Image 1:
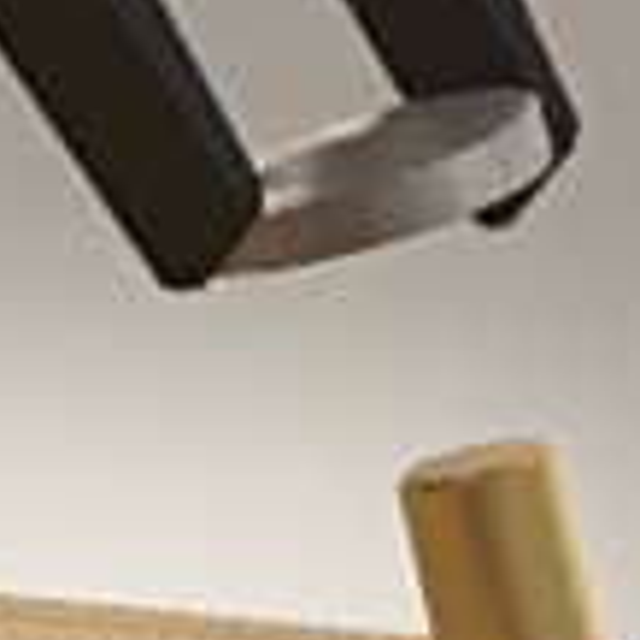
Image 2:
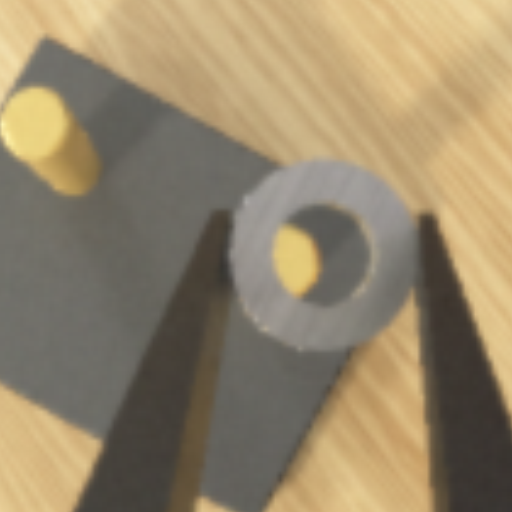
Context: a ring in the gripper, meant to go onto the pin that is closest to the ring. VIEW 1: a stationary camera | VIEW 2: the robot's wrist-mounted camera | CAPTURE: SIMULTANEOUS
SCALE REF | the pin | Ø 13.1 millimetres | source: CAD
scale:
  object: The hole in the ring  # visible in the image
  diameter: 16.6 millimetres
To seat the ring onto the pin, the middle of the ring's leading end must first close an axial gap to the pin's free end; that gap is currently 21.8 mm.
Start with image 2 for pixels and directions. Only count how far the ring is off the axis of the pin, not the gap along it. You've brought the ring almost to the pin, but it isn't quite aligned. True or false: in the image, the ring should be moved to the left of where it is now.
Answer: True
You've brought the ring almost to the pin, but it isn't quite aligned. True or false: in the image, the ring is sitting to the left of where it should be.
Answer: False
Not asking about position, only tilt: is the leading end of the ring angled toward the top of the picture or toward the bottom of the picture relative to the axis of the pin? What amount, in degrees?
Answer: Down, 0.1°
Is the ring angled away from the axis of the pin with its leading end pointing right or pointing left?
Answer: Left
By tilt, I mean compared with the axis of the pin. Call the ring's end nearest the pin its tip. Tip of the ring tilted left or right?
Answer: Left
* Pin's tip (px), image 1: [473, 458]
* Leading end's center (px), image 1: [368, 211]
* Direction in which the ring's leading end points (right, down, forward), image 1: [0.31, 0.94, 0.17]
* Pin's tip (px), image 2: [284, 261]
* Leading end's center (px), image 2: [320, 256]
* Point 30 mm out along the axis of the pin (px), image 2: [297, 251]
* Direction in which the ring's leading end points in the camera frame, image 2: [-0.19, 0.05, 0.98]
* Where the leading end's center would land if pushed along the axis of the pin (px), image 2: [308, 263]
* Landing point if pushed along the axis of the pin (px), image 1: [431, 474]
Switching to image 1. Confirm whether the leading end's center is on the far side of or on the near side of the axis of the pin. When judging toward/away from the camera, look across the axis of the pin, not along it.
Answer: Near side
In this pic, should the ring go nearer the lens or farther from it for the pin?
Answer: Farther
